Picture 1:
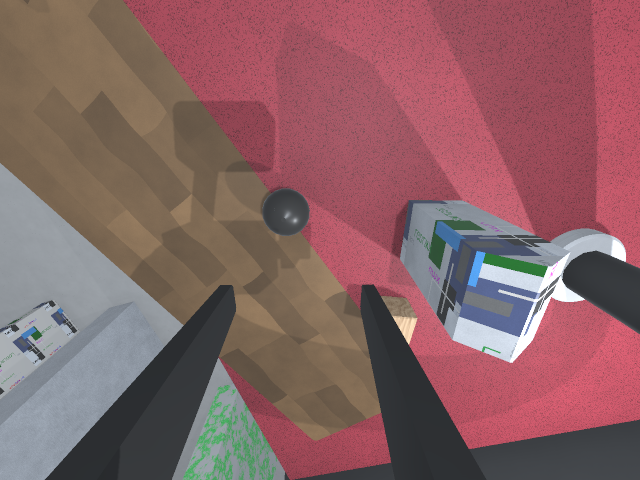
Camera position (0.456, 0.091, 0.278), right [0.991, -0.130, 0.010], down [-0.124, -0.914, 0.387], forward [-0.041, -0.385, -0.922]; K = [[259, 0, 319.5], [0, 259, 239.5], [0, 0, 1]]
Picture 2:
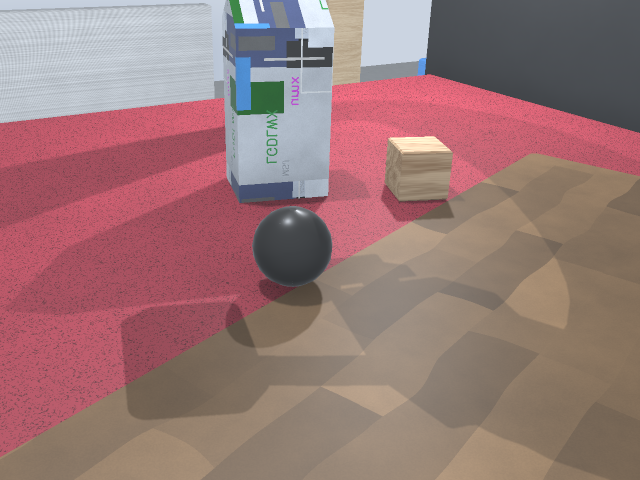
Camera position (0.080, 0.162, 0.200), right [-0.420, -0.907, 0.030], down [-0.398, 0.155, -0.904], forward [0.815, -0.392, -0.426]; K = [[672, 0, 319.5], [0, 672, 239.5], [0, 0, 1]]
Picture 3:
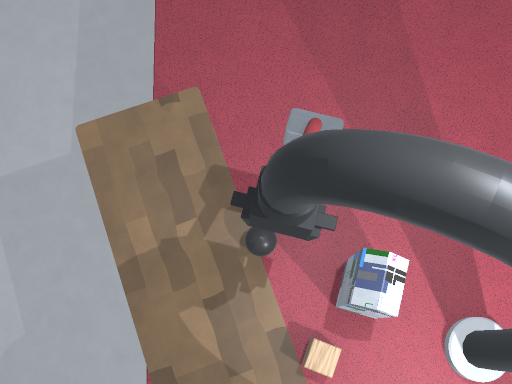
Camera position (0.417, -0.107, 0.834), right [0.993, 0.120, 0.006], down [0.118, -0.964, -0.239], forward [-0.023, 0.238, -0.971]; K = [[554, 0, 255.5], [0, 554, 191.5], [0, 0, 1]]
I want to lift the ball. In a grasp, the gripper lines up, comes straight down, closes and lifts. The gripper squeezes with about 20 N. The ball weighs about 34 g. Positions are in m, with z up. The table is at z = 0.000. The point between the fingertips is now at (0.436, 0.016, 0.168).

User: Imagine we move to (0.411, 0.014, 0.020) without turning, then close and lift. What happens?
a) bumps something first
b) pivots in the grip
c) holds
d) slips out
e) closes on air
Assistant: c

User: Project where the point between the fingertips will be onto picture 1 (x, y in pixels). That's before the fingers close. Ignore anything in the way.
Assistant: (285, 216)

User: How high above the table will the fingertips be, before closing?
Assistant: 0.020 m

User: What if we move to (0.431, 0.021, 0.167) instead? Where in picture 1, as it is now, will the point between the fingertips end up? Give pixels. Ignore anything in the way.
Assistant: (288, 287)

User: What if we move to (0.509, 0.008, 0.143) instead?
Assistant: (425, 268)

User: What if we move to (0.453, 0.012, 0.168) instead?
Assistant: (332, 298)

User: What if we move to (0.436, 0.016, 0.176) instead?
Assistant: (296, 307)

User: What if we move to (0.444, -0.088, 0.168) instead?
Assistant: (336, 425)

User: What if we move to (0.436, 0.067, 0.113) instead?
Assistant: (292, 177)

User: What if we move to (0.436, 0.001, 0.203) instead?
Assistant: (298, 378)

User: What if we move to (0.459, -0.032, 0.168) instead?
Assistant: (351, 361)
